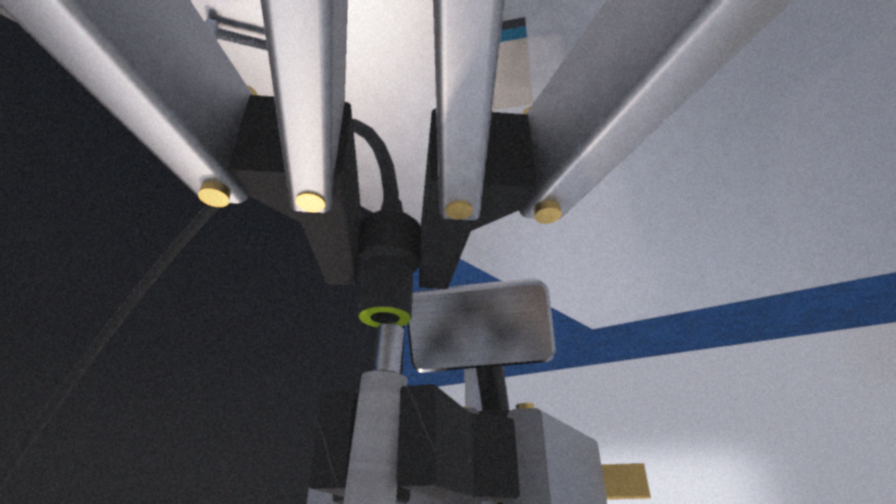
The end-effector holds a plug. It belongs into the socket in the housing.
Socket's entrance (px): (385, 317)
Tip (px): (391, 325)
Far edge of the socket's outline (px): (384, 323)
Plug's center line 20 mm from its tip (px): (379, 425)
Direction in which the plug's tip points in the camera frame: [0.06, -0.87, 0.48]
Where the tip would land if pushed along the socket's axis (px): (391, 317)
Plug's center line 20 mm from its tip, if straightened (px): (385, 425)
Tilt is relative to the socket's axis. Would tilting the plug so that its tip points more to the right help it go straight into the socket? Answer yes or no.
no
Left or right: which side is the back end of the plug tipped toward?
Left
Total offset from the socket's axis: 1 mm
